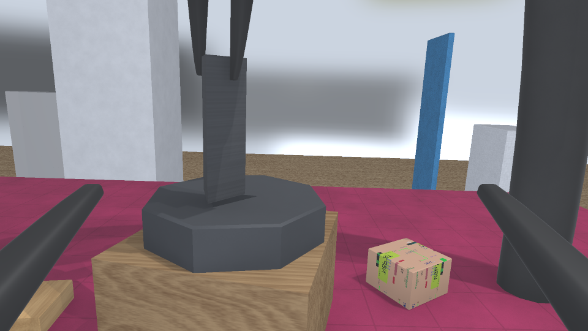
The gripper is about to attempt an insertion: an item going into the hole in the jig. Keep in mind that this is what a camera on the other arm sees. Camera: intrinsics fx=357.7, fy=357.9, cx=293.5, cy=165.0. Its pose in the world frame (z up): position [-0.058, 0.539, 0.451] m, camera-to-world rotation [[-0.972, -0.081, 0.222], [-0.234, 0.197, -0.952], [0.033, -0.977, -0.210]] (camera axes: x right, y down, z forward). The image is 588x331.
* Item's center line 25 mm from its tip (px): (218, 154)

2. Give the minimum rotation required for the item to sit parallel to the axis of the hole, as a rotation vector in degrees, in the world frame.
[1, 1, 0]

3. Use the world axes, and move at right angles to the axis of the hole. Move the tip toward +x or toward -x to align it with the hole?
-x

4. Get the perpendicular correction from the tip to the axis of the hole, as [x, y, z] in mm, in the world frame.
[-1.5, -8.1, 0.0]
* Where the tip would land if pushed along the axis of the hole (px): (219, 201)

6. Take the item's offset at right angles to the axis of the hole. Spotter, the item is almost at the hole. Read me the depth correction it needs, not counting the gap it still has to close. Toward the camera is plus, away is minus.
-7 mm

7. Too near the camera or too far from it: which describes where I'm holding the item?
Too near the camera.

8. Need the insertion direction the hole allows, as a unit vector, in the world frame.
[0.00, 0.00, -1.00]

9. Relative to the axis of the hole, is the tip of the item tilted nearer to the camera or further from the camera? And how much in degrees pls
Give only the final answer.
1.6° further
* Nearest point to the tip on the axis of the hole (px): (226, 191)
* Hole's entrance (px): (226, 197)
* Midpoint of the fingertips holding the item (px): (216, 77)

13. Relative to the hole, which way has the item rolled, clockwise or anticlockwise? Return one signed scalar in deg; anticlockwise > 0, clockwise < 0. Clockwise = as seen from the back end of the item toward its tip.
1.9

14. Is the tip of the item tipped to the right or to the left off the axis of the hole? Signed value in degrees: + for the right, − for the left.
-0.4

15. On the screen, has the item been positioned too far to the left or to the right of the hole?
It has been positioned too far to the left.

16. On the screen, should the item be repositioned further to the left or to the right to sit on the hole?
It should be repositioned further to the right.
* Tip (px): (219, 195)
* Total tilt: 1.6°
